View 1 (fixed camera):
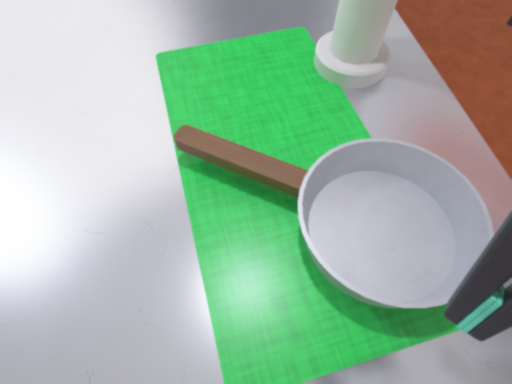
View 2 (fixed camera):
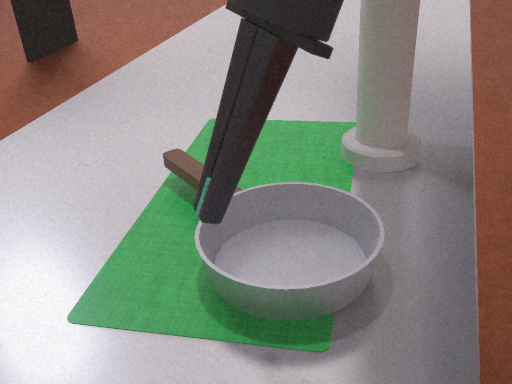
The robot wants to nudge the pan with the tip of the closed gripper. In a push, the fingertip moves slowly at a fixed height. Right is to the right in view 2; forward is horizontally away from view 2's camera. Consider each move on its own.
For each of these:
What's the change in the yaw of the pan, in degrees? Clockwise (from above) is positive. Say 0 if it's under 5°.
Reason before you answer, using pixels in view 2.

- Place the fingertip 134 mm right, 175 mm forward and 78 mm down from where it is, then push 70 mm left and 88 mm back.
Center of mass: (281, 247)
Path: (366, 180) to (300, 235)
Looking along the push, its line passes 16 mm left of the center of mass.
Pushing on the left turns it clockwise.
Answer: 19

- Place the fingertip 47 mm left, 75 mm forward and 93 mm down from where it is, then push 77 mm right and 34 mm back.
Center of mass: (281, 247)
Path: (169, 265) to (262, 288)
Looking along the push, its line passes 54 mm right of the center of mass.
Pushing on the right turns it counterclockwise.
Answer: -41

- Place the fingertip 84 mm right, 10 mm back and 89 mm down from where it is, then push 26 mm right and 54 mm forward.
Center of mass: (281, 247)
Path: (339, 327) to (364, 276)
Looking along the push, its line passes 77 mm right of the center of mass.
Pushing on the right turns it counterclockwise.
Answer: -21
